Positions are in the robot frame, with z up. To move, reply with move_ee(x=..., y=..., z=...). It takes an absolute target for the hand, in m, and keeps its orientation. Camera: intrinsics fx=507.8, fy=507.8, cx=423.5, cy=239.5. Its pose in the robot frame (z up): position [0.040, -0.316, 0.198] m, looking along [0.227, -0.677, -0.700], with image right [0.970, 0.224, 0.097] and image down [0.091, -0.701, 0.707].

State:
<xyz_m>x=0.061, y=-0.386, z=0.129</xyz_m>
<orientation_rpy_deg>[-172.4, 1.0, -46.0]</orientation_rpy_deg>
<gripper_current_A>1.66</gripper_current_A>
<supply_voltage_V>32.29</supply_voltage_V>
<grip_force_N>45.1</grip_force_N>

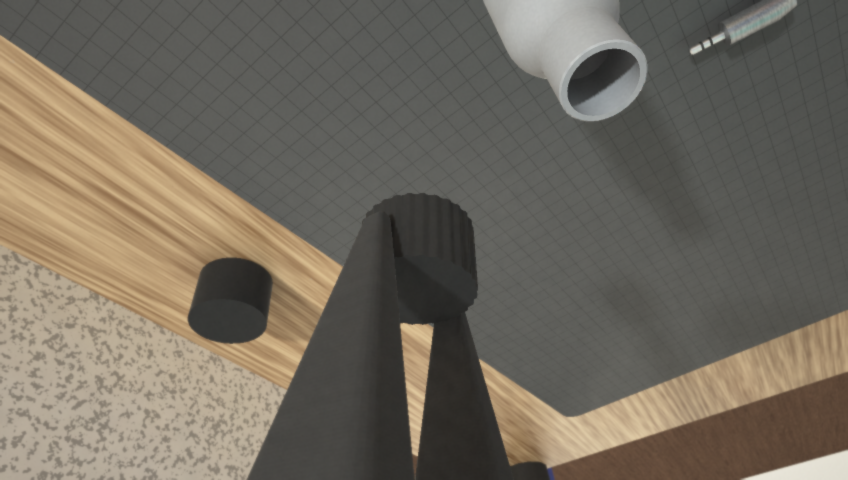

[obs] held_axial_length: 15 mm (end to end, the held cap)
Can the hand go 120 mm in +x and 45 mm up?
move_ee(x=0.181, y=-0.386, z=0.174)

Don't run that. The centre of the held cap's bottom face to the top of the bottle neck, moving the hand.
move_ee(x=0.092, y=-0.354, z=0.116)

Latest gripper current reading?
1.66 A
